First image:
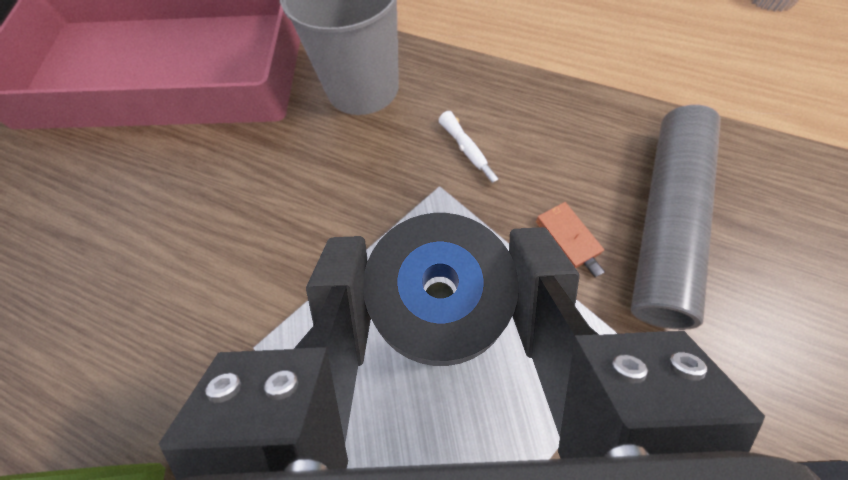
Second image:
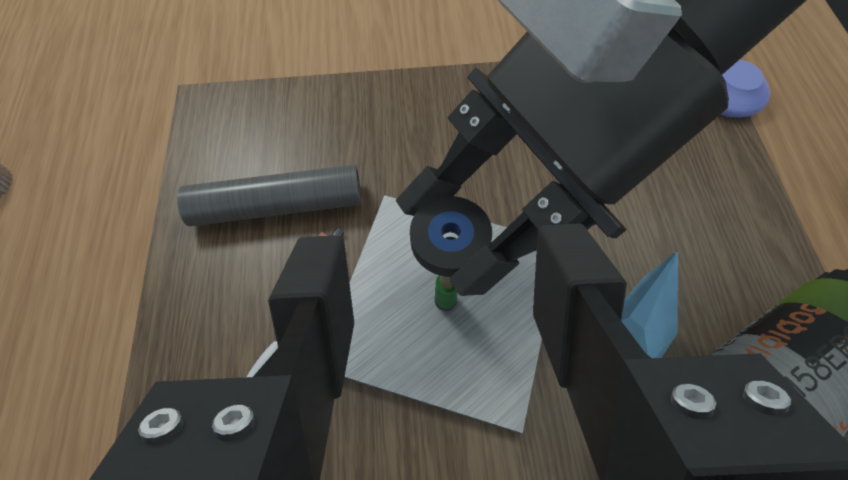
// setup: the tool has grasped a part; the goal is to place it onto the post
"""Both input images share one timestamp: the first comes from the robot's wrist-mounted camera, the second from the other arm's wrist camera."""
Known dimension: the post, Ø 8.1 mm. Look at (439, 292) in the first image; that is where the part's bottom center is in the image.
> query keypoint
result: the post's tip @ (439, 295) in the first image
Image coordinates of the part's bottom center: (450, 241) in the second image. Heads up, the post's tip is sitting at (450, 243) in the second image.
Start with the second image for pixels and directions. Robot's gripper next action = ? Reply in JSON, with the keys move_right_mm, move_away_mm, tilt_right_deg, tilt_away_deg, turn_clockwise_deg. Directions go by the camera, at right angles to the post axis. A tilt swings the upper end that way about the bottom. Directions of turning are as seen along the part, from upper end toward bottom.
{"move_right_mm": 0.1, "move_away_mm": -0.1, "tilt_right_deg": 0, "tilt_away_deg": -1, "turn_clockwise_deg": 0}
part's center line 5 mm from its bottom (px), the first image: (440, 286)
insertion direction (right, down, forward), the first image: [0.04, 0.42, 0.90]
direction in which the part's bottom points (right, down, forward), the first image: [0.02, 0.42, 0.91]
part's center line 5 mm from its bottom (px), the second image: (450, 236)
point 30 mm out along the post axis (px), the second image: (452, 212)
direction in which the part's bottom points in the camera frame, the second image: [0.02, 0.46, 0.89]
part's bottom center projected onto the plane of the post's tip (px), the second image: (450, 243)
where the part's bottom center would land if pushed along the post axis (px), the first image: (439, 295)
